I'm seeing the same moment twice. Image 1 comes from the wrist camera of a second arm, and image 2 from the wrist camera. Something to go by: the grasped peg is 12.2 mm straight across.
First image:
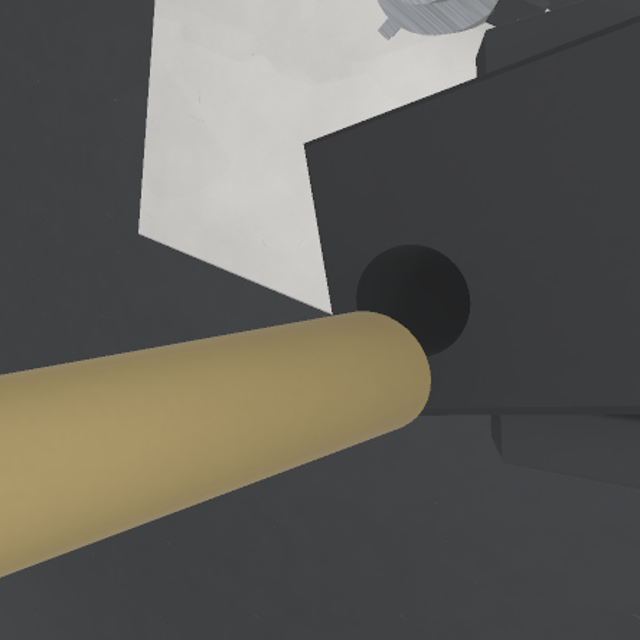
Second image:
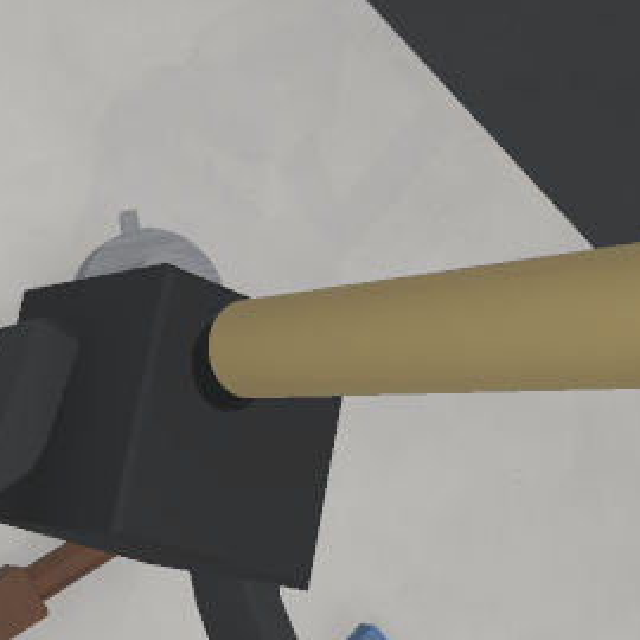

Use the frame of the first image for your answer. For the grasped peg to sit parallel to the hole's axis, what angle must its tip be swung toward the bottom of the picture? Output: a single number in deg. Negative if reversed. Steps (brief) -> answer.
Tip at (371, 370)
30 mm back along its center line: (162, 426)
If it were straight, that would be at (152, 402)
The difference has a component of 24.3 px toward the bottom of the picture
At about 13.03 px/mm, that's 24.3 / 13.03 = 1.9 mm
Its back end leans asin(1.9 / 30) = 4° that way, so its tip points toward the top of the picture
Final answer: 4
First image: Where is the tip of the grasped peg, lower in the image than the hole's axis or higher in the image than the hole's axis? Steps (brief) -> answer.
Tip at (371, 370), hole at (409, 301)
Gap along the axis ≈ 10.5 mm
Pushed straight in, it lands at (425, 361)
Its miss has a component of 62.5 px toward the bottom of the picture
Scale that way ≈ 9.08 px/mm
Offset = 62.5 / 9.08 = 6.9 mm
Final answer: lower
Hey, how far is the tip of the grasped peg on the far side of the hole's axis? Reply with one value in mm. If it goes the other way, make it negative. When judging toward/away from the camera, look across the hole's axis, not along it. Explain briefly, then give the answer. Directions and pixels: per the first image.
The first image: tip at (371, 370), hole at (409, 301)
The second image: tip at (245, 349), hole at (228, 364)
Let g be the gap along the axis, d the offset away from the first image's camera, and s the offset downward in the first image
s ≈ 6.9 mm
In the first image it looks 4.0 mm out along the axis: 0.48 g + 0.87 d - 0.07 s = 4.0
In the second image it looks 2.2 mm out along the axis: 0.68 g + 0.25 d - 0.69 s = 2.2
Solving: g = 10.5 mm, d = -0.6 mm
Final answer: -0.6
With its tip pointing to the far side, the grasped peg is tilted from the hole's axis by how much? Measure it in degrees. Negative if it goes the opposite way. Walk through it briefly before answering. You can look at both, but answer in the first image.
Tip at (371, 370)
30 mm back along its center line: (162, 426)
If it were straight, that would be at (152, 402)
The difference has a component of 5.7 px to the near side
At about 8.74 px/mm, that's 5.7 / 8.74 = 0.7 mm
Its back end leans asin(0.7 / 30) = 1° that way, so its tip points to the far side
Final answer: 1
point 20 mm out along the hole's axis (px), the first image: (297, 307)
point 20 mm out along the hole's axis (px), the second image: (347, 356)
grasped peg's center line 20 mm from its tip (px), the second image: (369, 338)
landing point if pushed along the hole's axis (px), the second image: (189, 354)
